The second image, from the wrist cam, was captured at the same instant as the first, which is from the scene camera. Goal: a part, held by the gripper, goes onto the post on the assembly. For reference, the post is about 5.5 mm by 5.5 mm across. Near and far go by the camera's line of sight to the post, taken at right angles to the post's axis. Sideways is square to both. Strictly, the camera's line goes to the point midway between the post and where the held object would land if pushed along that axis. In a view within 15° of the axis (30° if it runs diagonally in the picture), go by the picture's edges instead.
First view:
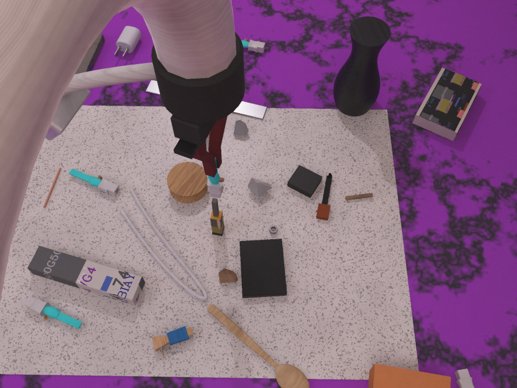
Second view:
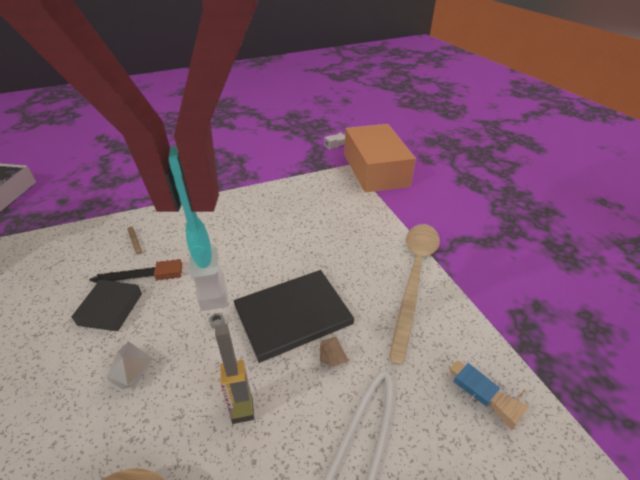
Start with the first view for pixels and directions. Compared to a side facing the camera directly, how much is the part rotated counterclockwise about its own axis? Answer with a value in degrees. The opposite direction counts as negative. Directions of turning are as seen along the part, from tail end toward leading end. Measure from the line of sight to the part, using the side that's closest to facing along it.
-19
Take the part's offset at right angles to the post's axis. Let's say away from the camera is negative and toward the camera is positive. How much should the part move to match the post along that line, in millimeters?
-0.9 mm
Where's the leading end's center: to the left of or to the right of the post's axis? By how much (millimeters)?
right, 3.2 mm
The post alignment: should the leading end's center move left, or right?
left
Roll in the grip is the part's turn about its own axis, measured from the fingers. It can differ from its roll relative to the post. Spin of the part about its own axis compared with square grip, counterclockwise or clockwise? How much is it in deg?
counterclockwise, 12°
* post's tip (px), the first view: [214, 200]
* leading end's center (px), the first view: [216, 193]
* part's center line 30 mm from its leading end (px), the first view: [214, 178]
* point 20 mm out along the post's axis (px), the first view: [213, 191]
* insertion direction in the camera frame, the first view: [0.00, 0.49, 0.87]
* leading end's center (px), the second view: [214, 299]
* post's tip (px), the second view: [221, 329]
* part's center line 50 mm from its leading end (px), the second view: [188, 204]
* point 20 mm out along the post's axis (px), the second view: [213, 300]
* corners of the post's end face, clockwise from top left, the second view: [215, 325], [227, 323], [227, 333], [215, 335]
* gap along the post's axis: 17.1 mm
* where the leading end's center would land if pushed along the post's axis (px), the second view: [220, 323]
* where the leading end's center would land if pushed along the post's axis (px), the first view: [217, 200]
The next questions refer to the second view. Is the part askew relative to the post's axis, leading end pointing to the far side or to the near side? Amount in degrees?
far side, 1°
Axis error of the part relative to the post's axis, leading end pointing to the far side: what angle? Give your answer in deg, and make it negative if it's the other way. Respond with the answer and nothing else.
+1
